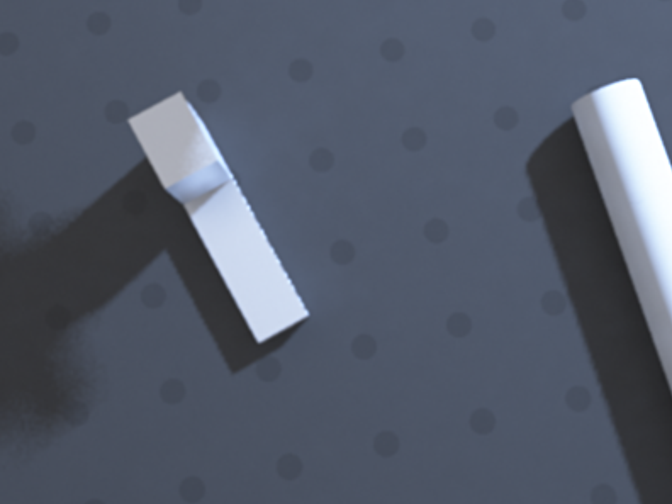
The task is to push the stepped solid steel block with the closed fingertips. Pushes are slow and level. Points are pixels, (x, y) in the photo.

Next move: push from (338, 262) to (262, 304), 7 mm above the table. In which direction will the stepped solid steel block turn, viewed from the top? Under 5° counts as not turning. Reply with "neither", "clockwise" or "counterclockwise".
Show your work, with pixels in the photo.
In the photo, it goes mostly left.
The center of mass is at (206, 190). Projected to the push's height, it's at (211, 195).
The push's line passes below the center of mass.
Pushing left, below the center of mass, turns it clockwise.
Answer: clockwise
